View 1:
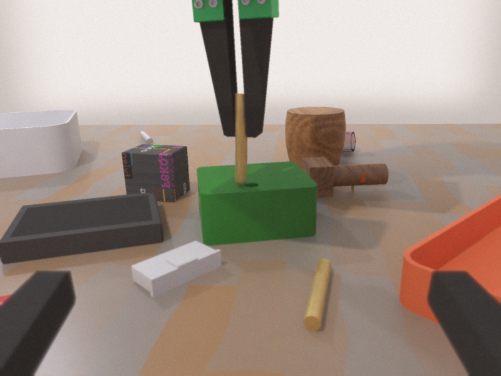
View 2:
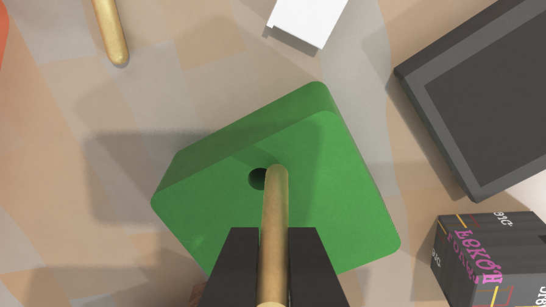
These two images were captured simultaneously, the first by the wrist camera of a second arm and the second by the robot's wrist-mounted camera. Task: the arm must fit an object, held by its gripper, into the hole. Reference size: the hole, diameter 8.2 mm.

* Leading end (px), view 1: (241,185)
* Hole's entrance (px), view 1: (251,185)
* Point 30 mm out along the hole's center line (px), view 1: (250,133)
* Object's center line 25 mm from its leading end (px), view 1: (241,142)
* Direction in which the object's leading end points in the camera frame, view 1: [-0.01, 0.96, 0.27]
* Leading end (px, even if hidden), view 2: (277,169)
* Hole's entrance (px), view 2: (260,179)
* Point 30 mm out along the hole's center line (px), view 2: (255,241)
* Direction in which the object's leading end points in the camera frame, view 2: [0.03, -0.51, 0.86]
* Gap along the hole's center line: 0.2 mm
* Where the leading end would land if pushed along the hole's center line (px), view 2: (277,168)
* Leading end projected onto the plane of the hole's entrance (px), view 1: (241,186)
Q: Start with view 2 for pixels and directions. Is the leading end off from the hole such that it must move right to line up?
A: No
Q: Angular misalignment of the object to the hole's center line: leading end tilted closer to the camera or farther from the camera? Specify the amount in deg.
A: 3.3° closer
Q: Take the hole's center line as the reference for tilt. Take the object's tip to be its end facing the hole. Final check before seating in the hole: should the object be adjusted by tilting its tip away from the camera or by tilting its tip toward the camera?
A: It should be adjusted by tilting its tip 3.3° away from the camera.
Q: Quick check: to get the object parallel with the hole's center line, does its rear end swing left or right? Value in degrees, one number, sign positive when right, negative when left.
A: 0.7
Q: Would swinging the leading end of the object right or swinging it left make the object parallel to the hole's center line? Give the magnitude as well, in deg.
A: 0.7° left
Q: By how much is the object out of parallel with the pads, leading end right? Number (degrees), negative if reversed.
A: 1.7
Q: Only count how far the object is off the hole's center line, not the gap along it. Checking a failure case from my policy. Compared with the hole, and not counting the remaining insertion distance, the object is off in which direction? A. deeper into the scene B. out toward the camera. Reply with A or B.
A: B
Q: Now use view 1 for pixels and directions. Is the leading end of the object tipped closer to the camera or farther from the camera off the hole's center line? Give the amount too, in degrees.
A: 2.7° closer
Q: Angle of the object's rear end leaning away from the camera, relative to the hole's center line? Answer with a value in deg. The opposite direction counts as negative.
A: 2.7
